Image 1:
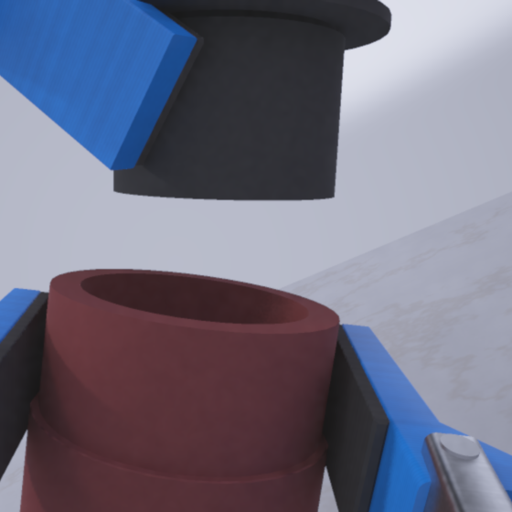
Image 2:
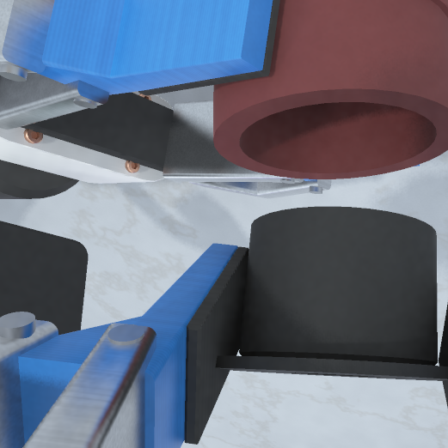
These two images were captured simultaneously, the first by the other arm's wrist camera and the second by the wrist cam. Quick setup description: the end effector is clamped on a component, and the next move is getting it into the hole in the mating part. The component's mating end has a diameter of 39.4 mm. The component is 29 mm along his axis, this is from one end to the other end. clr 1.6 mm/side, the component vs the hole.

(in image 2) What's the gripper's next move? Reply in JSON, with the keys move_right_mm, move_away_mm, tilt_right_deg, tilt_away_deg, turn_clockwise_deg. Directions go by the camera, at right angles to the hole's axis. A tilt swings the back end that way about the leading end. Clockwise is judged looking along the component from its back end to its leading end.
{"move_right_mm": -0.1, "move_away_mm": -3.0, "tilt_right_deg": 5, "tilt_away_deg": 3, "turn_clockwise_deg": 0}
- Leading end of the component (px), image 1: (222, 192)
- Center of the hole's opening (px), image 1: (194, 294)
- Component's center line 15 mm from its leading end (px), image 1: (225, 107)
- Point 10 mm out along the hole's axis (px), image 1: (201, 242)
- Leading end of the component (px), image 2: (343, 233)
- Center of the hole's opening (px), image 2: (338, 143)
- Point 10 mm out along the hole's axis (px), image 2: (340, 187)
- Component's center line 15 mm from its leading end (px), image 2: (340, 304)
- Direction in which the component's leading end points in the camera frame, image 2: [0.05, -0.95, 0.31]
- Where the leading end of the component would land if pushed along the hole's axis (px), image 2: (338, 148)
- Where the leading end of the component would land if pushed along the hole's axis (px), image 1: (208, 298)
